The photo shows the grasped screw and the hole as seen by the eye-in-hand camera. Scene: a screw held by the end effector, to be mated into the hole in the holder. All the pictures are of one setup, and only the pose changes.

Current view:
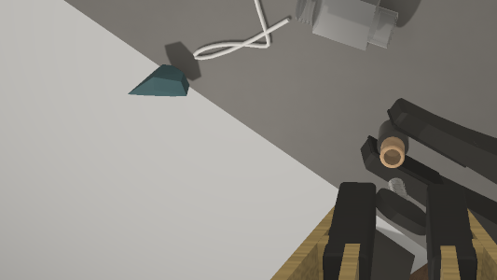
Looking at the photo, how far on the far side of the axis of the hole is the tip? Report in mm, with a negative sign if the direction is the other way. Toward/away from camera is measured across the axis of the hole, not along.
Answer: -2.9
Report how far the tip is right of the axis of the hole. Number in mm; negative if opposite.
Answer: 1.5
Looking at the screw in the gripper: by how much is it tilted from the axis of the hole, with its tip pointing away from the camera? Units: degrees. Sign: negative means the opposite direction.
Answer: 0
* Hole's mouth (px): (392, 157)
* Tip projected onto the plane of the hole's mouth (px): (397, 149)

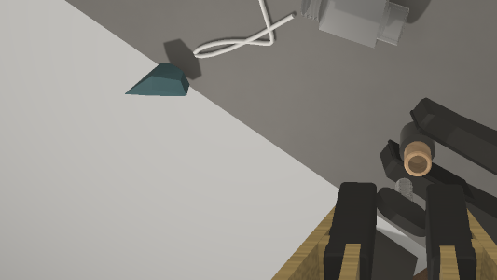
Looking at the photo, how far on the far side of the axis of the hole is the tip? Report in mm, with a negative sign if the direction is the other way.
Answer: 4.1
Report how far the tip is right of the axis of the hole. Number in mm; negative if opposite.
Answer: -4.2
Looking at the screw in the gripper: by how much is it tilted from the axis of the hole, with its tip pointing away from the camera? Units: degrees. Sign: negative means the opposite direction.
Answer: 0
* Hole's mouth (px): (417, 164)
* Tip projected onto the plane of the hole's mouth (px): (404, 177)

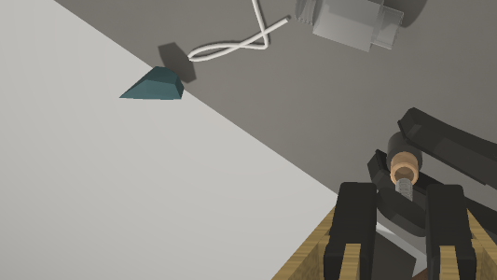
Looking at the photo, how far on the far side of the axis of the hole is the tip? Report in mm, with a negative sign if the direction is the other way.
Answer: 1.9
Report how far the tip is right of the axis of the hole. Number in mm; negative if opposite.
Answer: -0.1
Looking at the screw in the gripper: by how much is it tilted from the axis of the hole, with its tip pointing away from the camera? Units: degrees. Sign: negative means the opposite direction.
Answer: 0
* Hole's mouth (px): (404, 175)
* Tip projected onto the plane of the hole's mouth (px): (404, 181)
